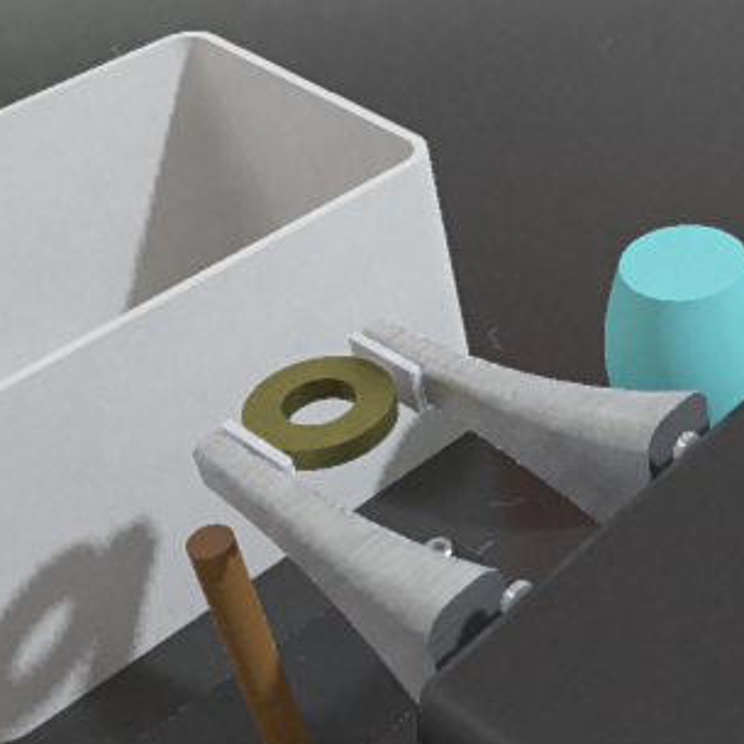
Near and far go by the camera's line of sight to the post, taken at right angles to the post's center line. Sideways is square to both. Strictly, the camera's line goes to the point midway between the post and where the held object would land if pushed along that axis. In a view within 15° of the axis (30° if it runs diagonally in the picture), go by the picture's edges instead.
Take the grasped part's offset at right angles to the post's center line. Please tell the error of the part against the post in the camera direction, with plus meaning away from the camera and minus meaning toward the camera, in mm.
+5.1 mm

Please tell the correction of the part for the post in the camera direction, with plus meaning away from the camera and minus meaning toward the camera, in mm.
-5.1 mm

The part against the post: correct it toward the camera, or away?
toward the camera

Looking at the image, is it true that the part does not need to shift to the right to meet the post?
Yes

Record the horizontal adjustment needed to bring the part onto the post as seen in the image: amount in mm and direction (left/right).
22.9 mm left

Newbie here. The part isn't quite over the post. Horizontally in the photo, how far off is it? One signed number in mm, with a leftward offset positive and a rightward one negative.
-22.9 mm

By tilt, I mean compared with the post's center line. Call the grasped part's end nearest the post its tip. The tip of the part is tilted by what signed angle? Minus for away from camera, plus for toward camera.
+2.3°
